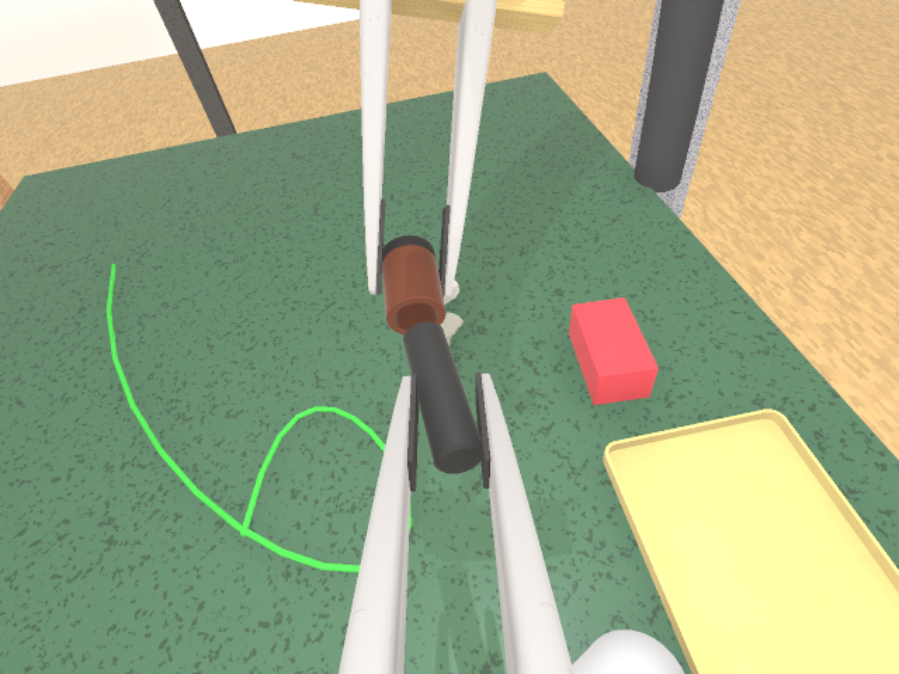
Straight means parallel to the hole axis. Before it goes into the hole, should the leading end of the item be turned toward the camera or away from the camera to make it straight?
toward
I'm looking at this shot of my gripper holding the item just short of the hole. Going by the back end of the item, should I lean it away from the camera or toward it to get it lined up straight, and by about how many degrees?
Away from the camera, 7°
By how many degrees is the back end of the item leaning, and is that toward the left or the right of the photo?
6°, toward the right.
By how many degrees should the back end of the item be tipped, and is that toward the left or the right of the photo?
6°, toward the left.
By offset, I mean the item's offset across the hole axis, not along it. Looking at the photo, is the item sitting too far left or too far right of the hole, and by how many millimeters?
Too far right, 2 mm
